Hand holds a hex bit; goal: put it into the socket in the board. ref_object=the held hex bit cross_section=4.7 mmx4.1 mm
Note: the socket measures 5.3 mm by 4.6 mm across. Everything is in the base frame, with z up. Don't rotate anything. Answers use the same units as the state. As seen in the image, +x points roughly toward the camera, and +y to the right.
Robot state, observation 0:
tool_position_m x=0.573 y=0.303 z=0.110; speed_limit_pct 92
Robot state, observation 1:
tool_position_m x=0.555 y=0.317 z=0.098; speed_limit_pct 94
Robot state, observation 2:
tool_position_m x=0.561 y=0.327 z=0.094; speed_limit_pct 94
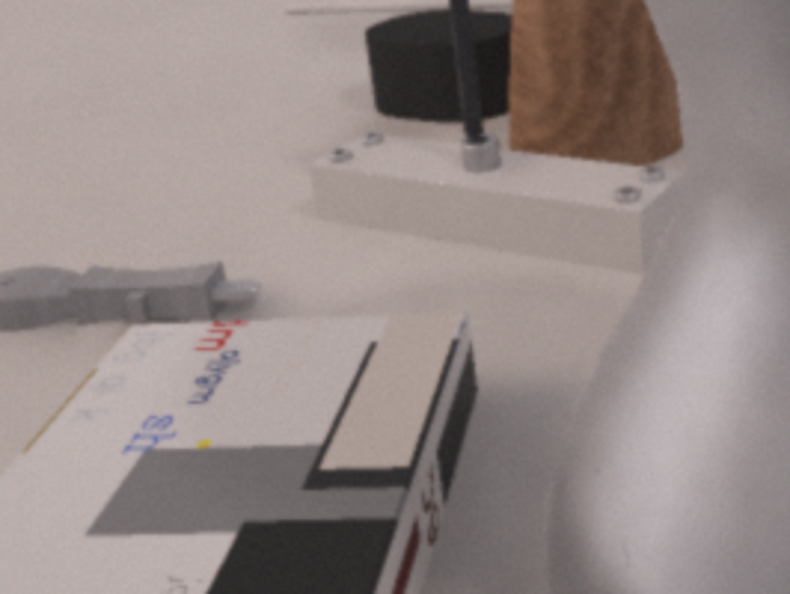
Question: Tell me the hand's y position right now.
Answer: 0.327 m
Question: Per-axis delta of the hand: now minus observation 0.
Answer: x=-0.012 y=0.024 z=-0.016
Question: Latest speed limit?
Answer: 94%
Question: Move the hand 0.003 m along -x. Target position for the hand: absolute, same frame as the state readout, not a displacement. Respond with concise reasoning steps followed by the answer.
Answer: Now at x=0.561 y=0.327 z=0.094
Move by x=-0.003 y=0.000 z=0.000
x: 0.561 - 0.003 = 0.558
y: 0.327 + 0.000 = 0.327
z: 0.094 + 0.000 = 0.094
Answer: x=0.558 y=0.327 z=0.094
